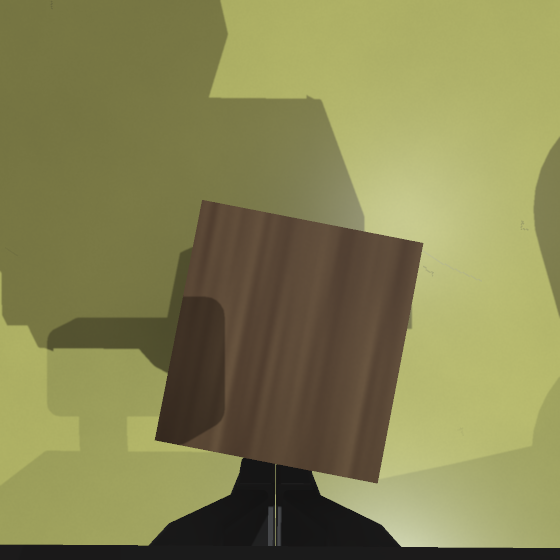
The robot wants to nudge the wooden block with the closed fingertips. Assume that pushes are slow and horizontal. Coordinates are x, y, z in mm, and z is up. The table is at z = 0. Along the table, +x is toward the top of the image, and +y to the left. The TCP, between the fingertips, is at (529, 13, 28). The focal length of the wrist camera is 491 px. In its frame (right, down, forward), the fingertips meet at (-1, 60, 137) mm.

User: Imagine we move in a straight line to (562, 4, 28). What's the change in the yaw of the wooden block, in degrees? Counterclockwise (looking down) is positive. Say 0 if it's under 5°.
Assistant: 15

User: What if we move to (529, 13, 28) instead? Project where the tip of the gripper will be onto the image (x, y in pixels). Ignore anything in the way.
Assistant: (275, 493)

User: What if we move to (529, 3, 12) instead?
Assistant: (308, 473)

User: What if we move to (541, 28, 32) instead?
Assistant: (219, 455)

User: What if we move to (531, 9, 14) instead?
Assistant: (288, 468)
